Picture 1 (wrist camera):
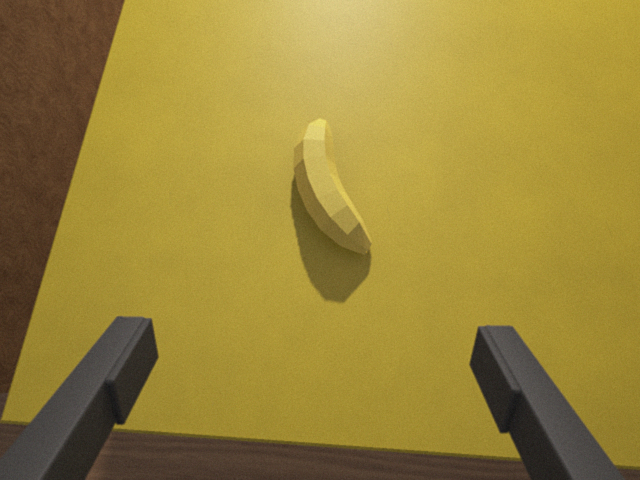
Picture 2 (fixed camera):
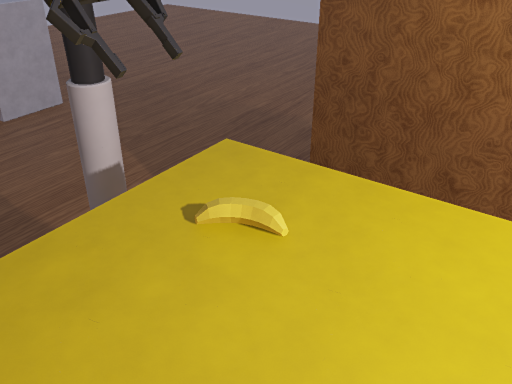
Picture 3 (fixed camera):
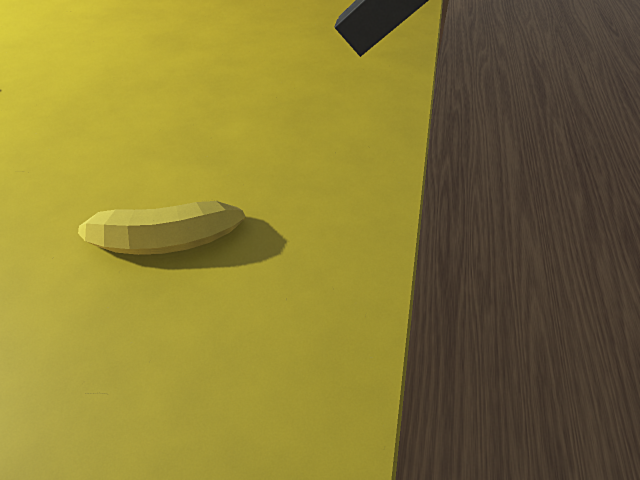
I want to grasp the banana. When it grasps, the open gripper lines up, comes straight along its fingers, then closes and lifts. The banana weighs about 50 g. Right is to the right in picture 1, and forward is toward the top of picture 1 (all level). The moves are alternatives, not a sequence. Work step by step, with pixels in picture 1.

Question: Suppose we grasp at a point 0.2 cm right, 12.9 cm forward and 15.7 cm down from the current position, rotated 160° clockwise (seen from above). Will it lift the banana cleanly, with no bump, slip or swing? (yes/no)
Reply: Open fingertips: (262, 196) and (372, 164)
Their height above the table: 1.2 cm
Way in: clear.
The fingers overlap it by 2.6 cm from their tips.
Width at the pads: 3.1 cm
Once gripped, the pads press on it about 15° from head-on.
Weight: about 50 g
Center of mass: (324, 183)
The pads can hold that.
Answer: yes

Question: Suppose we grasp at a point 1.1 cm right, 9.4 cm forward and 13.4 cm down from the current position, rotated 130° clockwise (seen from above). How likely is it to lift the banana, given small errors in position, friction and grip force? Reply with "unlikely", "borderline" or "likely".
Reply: Open fingertips: (287, 259) and (372, 168)
Their height above the table: 3.5 cm
Way in: clear.
Between the pads: nothing. They close 0.5 cm to the side of it.
Answer: unlikely

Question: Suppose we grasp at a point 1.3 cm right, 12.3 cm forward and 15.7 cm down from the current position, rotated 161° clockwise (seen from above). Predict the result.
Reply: Open fingertips: (276, 204) and (388, 172)
Their height above the table: 1.2 cm
Way in: clear.
The fingers overlap it by 2.6 cm from their tips.
Width at the pads: 3.0 cm
Once gripped, the pads press on it head-on.
Weight: about 50 g
Center of mass: (324, 183)
The pads can hold that.
Answer: It's held firmly, and lifts cleanly.
